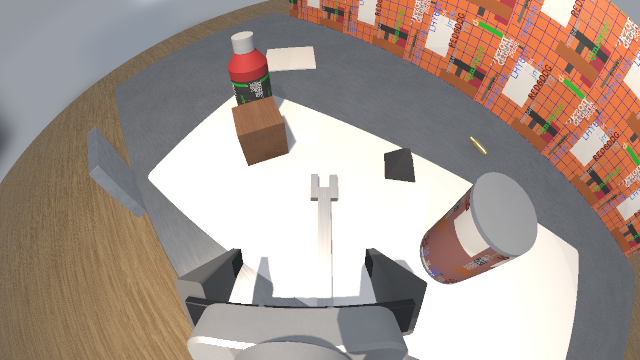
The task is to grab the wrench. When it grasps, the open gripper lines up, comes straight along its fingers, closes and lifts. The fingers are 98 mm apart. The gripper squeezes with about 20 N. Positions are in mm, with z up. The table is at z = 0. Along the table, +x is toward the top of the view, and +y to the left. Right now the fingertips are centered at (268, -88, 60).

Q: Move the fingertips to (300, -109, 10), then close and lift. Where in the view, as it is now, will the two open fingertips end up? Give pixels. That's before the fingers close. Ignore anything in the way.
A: (278, 240) and (373, 238)

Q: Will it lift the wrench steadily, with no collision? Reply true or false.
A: true

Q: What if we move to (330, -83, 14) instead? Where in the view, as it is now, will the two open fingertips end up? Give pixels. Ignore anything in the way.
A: (257, 211) and (348, 210)
